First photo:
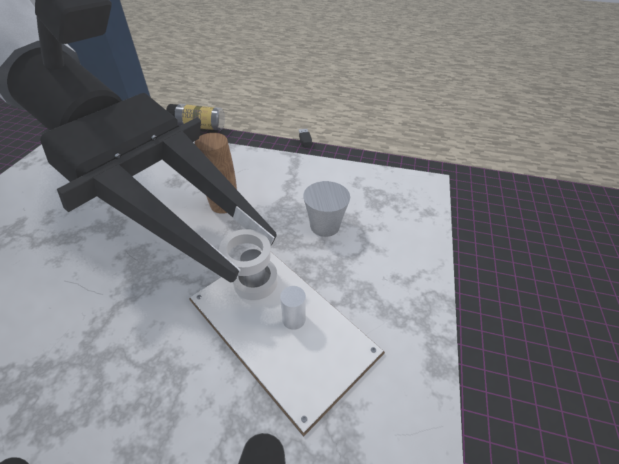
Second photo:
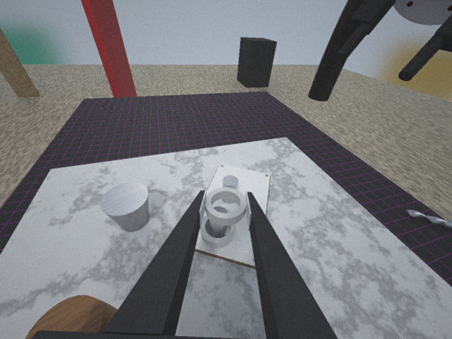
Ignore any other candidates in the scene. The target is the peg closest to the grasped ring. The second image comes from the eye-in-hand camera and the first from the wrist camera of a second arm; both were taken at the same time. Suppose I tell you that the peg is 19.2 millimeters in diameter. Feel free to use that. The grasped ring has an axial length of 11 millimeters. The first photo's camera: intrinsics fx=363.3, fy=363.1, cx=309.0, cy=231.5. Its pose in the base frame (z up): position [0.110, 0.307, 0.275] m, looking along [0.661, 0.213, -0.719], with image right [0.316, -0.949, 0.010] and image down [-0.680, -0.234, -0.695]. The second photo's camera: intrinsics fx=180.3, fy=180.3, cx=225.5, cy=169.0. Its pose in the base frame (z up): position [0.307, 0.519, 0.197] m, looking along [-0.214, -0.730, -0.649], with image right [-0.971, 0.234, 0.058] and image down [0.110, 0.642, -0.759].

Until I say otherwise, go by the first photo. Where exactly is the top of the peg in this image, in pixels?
(251, 257)

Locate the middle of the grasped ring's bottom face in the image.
(245, 256)

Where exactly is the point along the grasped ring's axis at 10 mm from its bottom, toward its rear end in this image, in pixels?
(245, 248)

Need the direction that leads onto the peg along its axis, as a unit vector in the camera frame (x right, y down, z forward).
[-0.01, 0.69, 0.72]

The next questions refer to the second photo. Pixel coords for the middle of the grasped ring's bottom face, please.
(225, 208)

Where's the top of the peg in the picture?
(218, 213)

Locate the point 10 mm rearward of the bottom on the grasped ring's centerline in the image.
(225, 202)

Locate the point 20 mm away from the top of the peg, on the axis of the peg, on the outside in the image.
(219, 201)

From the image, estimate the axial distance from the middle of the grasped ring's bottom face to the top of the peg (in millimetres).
8

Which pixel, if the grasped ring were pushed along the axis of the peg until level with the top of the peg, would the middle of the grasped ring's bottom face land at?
(225, 213)

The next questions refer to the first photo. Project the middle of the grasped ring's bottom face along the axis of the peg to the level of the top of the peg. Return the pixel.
(246, 263)

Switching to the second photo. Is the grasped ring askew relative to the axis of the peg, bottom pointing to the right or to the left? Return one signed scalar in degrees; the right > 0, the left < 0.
2

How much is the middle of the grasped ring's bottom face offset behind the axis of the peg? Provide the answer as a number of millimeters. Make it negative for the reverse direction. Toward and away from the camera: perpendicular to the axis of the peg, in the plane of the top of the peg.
0

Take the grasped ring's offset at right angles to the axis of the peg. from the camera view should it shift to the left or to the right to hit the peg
to the left

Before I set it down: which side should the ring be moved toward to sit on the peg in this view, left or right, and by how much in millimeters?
Left, 6 millimeters

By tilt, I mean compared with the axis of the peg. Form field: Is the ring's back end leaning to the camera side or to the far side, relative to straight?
The back end leans 3° to the far side.

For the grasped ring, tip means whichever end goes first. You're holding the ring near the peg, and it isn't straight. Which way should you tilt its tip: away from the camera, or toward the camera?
away

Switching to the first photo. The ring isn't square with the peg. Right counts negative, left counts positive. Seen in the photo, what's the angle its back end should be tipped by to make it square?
3°

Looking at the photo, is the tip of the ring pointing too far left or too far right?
It's pointing too far left.
